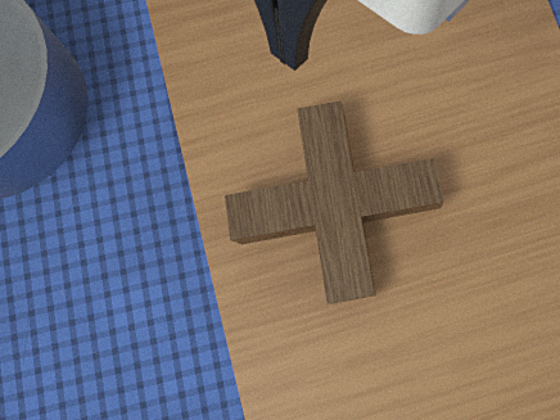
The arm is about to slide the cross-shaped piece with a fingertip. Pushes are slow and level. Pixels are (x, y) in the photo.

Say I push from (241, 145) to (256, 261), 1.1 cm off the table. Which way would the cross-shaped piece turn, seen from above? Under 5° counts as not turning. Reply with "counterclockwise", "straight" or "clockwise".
counterclockwise
